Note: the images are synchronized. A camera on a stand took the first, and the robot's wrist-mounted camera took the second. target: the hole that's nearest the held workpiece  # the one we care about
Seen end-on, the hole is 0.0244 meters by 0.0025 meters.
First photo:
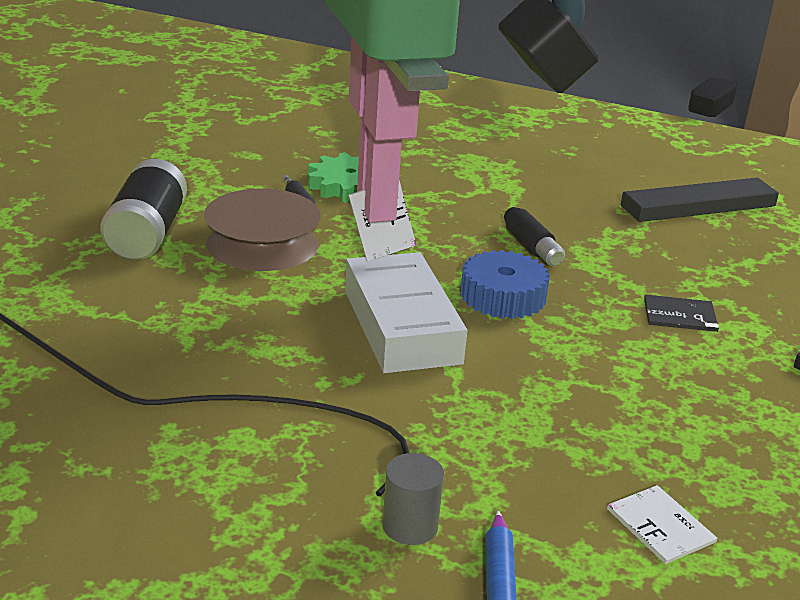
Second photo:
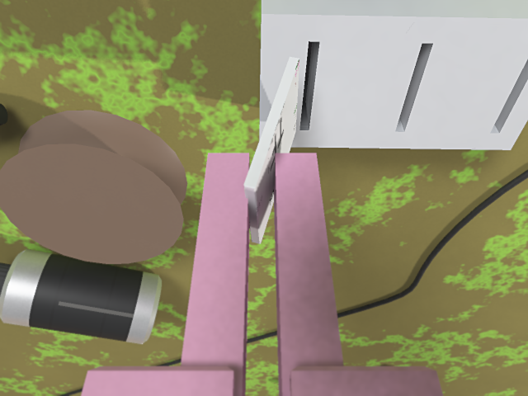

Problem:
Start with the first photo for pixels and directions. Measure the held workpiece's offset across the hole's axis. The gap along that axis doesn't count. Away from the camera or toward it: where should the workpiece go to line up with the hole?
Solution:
Toward it
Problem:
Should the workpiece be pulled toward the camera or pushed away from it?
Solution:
pulled
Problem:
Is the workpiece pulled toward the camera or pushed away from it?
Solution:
pushed
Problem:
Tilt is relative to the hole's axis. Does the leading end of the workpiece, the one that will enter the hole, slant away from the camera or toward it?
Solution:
toward
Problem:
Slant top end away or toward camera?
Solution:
toward
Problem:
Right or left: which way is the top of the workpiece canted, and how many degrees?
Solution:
Left, 18 degrees
